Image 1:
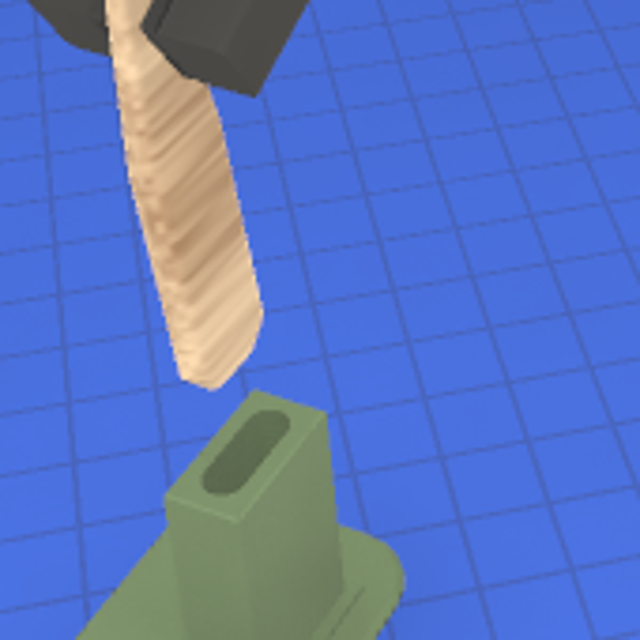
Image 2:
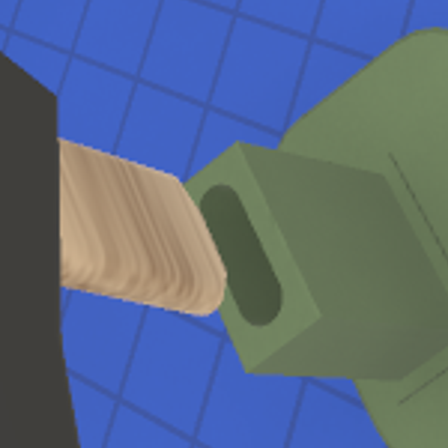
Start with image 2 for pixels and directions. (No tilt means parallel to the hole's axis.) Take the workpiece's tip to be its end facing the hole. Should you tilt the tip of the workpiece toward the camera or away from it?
toward

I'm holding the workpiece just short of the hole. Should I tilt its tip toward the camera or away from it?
Toward the camera.

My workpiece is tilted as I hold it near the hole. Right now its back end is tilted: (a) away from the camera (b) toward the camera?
b

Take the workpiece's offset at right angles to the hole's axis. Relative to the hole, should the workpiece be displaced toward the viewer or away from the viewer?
Away from the viewer

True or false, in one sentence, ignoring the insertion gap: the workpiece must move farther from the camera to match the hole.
True, it must move farther from the camera.

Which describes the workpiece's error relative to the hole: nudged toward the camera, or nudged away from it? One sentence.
It's nudged toward the camera.

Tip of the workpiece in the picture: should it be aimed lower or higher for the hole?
higher

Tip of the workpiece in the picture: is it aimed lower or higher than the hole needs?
lower

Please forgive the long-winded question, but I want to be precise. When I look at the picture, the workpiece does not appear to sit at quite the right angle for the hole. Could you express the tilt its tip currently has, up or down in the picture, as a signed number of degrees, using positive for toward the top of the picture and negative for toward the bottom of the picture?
-3°
